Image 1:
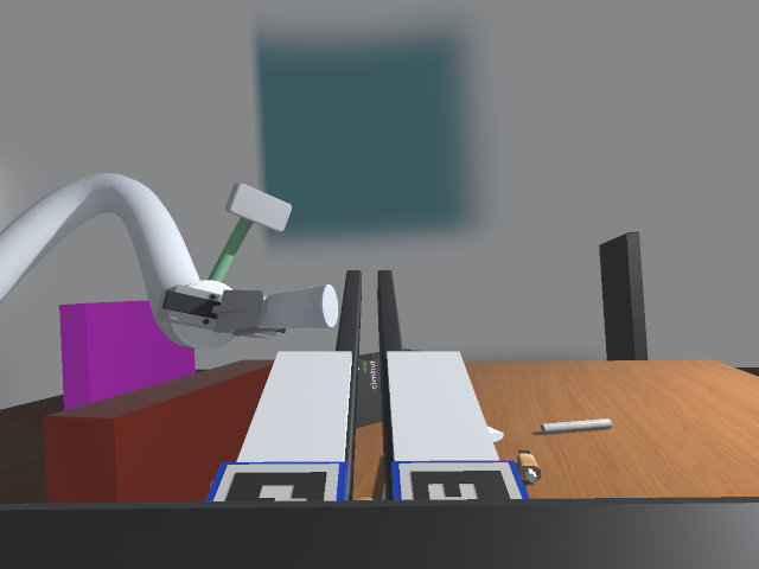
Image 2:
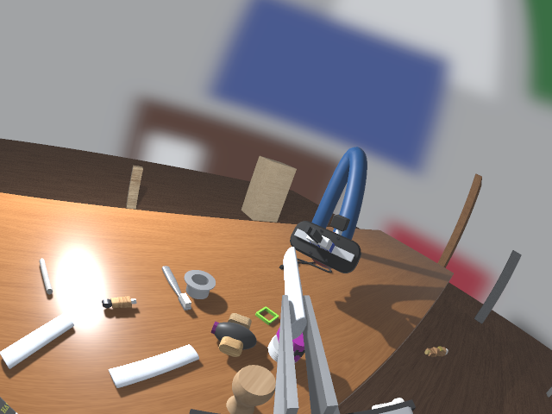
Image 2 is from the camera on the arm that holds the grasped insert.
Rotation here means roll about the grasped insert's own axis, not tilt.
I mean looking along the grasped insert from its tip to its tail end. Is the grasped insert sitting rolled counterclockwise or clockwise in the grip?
Counterclockwise
